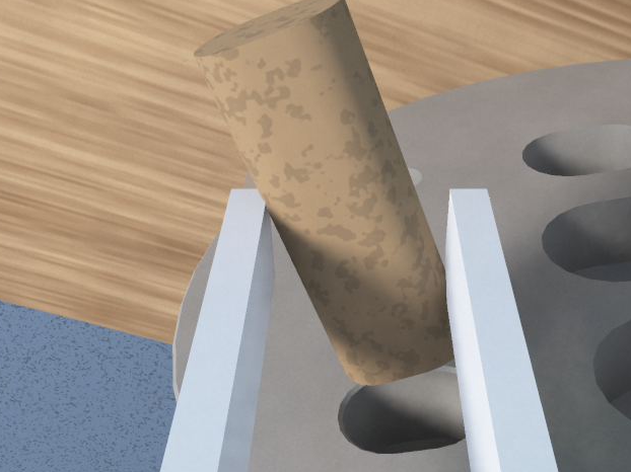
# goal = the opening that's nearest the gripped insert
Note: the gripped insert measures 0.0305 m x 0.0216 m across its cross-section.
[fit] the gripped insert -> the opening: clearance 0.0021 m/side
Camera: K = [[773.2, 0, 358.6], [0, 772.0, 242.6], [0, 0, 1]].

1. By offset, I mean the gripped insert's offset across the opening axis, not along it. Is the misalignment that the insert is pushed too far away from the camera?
Yes
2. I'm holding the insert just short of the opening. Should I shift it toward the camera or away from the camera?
I should shift it toward the camera.
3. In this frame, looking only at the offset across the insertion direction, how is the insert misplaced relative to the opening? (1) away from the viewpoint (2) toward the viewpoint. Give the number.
1
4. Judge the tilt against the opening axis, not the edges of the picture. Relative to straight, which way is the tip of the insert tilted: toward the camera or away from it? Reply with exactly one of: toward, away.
toward
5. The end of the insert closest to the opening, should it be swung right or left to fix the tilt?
It should be swung left.
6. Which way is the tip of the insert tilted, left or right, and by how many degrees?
Right, 10 degrees
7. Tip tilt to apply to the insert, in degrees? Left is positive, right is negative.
+10°
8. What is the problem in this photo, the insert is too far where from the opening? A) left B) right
B
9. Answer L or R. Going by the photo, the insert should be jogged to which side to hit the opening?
L
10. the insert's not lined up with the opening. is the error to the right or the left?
to the right
